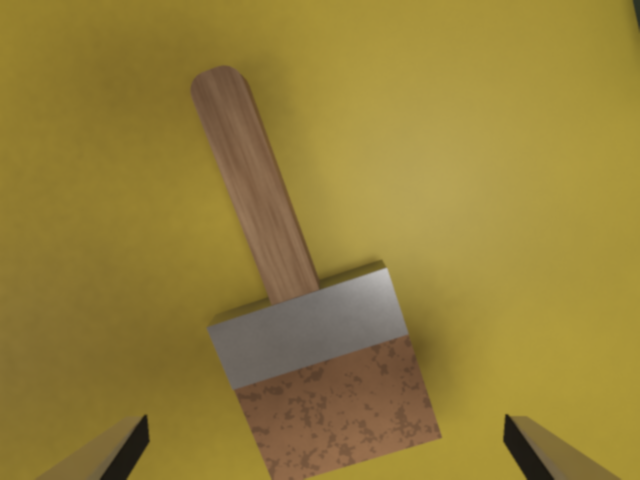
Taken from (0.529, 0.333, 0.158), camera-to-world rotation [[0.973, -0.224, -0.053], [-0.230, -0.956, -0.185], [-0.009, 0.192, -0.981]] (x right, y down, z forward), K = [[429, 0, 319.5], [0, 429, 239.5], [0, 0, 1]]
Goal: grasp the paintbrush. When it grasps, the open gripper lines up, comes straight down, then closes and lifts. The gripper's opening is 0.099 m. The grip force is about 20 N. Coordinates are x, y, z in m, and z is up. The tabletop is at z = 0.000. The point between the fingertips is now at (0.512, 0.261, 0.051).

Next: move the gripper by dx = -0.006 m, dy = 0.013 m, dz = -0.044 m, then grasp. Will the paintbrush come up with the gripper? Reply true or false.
true
